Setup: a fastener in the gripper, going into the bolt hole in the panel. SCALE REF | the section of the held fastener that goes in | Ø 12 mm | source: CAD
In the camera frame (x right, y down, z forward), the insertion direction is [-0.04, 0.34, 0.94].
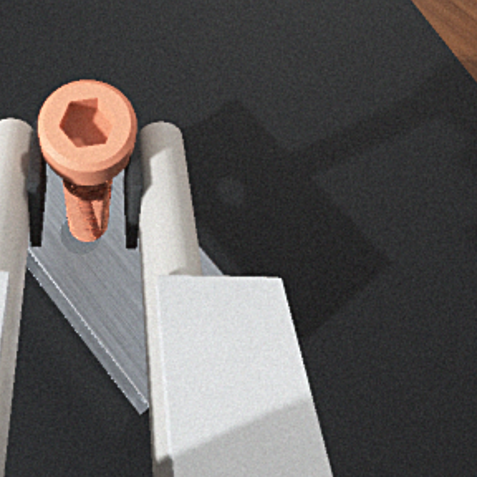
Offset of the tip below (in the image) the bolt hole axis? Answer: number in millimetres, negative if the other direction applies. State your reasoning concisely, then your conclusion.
Tip at (87, 222), bolt hole at (80, 233)
Gap along the axis ≈ 18.8 mm
Pushed straight in, it lands at (85, 236)
Its miss has a component of 3.4 px toward the bottom of the picture
Scale that way ≈ 3.06 px/mm
Offset = 3.4 / 3.06 = 1.1 mm
Answer: 1.1
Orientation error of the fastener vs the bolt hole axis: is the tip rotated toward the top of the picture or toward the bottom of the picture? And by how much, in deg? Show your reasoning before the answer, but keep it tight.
Tip at (87, 222)
50 mm back along its center line: (87, 168)
If it were straight, that would be at (96, 167)
The difference has a component of 0.6 px toward the bottom of the picture
At about 4.23 px/mm, that's 0.6 / 4.23 = 0.1 mm
Its rear end leans asin(0.1 / 50) = 0° that way
Answer: 0 degrees
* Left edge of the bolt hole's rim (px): (60, 233)
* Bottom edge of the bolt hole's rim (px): (80, 254)
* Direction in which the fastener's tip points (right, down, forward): [0.00, 0.33, 0.94]
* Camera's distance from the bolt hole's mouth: 21.7 cm
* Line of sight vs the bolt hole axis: 13 degrees
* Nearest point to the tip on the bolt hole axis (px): (82, 218)
